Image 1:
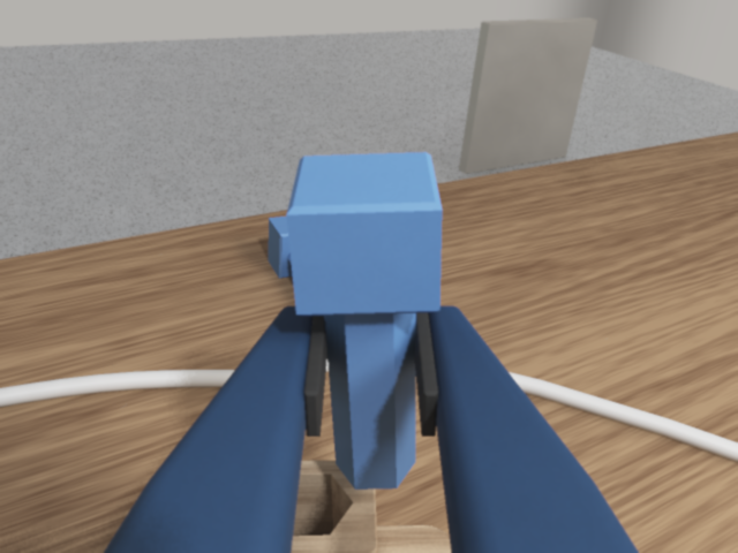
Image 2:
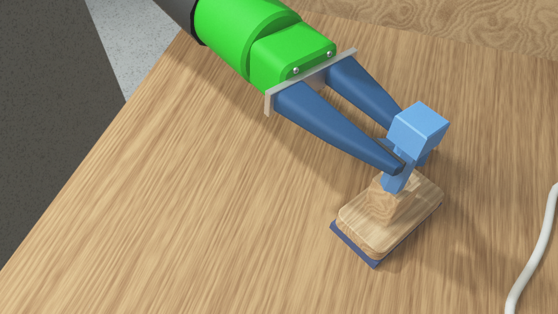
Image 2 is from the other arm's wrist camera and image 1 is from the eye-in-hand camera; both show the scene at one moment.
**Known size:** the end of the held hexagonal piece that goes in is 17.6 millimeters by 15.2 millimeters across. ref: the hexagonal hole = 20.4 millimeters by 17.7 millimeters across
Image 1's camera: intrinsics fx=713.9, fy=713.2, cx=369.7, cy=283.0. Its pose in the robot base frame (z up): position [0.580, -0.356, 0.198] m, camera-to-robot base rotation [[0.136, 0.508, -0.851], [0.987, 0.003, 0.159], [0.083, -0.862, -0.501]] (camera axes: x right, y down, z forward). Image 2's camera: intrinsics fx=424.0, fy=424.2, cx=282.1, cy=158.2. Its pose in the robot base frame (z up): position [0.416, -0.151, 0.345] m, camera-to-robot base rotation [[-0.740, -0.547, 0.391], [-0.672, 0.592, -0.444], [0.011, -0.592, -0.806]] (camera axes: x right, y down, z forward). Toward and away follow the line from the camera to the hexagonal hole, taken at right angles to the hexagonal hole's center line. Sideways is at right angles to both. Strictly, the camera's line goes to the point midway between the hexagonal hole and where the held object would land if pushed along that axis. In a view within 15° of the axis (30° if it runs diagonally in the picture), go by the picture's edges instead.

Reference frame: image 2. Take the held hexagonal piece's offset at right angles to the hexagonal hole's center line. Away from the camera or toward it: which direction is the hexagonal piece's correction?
Away from the camera.

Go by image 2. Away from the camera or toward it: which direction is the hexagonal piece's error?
Toward the camera.

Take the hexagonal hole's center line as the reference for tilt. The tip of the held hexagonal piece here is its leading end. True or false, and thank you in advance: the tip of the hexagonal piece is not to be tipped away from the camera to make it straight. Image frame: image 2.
False

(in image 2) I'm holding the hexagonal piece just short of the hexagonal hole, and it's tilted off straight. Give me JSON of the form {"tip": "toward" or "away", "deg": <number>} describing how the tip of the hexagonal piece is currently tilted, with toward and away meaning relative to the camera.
{"tip": "toward", "deg": 2}

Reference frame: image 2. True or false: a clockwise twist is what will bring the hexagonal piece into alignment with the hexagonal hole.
False

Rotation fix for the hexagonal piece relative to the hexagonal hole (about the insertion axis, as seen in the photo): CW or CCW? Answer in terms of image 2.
CCW

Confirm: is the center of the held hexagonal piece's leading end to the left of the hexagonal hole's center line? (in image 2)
yes

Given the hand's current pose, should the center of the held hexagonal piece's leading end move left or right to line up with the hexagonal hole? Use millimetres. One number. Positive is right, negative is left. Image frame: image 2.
2.9

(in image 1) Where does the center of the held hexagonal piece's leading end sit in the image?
[375, 462]

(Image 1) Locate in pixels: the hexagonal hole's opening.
[307, 503]

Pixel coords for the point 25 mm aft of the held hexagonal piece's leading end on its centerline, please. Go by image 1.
[372, 372]

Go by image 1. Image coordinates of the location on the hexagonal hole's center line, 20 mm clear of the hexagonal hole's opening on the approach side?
[303, 436]

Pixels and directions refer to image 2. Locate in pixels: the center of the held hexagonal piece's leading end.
[391, 184]

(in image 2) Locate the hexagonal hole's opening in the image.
[398, 180]

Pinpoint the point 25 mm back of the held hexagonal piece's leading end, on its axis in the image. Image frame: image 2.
[402, 162]

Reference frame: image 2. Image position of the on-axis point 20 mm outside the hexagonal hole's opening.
[405, 163]

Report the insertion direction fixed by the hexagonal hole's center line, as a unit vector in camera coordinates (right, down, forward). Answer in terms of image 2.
[-0.07, 0.63, 0.77]

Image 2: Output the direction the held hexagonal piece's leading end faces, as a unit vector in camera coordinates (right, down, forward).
[-0.10, 0.65, 0.75]

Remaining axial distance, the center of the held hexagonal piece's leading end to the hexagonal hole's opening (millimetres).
9.6 mm

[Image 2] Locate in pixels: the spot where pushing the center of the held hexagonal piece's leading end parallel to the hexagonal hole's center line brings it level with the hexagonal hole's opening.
[388, 192]

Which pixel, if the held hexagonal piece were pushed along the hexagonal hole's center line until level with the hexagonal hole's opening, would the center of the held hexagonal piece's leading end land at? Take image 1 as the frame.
[375, 494]

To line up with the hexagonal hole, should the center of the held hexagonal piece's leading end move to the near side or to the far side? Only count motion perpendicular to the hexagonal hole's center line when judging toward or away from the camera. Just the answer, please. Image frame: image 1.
near side

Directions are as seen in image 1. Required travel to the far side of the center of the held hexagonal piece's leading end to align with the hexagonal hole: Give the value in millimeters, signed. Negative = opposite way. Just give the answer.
-1.9
